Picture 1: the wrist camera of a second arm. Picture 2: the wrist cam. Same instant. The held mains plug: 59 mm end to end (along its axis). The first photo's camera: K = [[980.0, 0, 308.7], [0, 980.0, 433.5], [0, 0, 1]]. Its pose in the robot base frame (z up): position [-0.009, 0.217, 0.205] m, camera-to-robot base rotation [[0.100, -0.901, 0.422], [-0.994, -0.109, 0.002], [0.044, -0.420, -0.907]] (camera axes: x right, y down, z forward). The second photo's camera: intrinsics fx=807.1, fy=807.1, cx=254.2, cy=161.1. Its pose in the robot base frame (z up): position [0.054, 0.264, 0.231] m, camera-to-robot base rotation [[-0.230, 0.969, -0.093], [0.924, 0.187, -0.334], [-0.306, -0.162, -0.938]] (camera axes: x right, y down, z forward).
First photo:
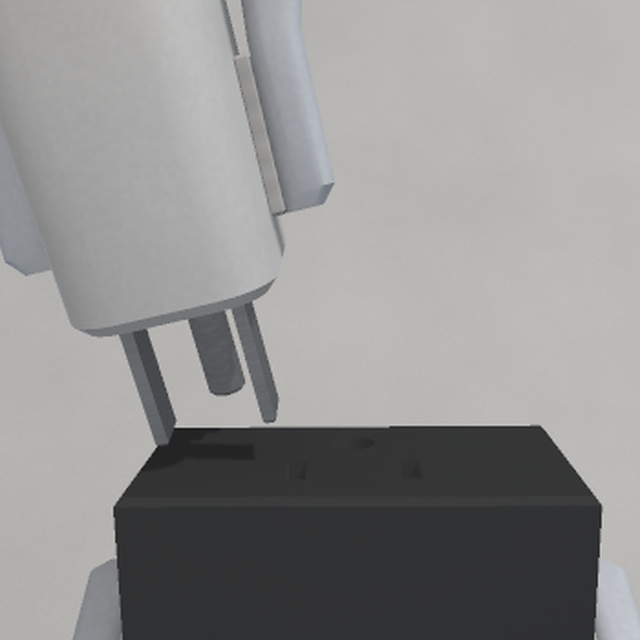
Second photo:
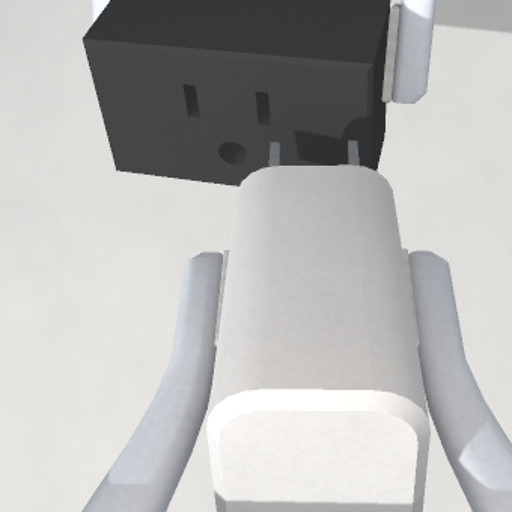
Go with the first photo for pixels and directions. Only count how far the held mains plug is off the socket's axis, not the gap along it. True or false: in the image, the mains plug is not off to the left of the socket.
False
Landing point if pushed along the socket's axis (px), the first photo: (225, 443)
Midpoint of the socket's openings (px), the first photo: (353, 456)
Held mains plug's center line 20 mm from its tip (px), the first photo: (176, 249)
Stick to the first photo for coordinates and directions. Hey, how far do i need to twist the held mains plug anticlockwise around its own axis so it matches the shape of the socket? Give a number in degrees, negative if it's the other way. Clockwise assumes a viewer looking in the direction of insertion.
0
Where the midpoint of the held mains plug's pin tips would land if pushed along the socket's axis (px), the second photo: (319, 164)
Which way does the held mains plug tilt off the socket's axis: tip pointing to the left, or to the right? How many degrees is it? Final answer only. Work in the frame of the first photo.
13 degrees right
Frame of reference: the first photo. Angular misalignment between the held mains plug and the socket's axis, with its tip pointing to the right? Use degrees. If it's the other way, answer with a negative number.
13
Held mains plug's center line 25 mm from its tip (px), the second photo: (315, 279)
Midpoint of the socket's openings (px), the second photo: (230, 128)
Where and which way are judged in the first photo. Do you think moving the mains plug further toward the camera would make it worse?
No
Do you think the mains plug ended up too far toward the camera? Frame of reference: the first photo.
No
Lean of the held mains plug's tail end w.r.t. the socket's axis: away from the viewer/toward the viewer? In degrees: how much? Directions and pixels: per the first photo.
9 degrees toward
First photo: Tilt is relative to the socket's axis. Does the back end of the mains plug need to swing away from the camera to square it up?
Yes
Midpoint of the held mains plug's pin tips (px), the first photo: (223, 407)
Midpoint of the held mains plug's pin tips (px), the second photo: (314, 181)
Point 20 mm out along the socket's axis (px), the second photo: (194, 209)
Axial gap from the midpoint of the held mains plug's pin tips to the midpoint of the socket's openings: 0.45 cm
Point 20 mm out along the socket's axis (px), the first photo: (352, 282)
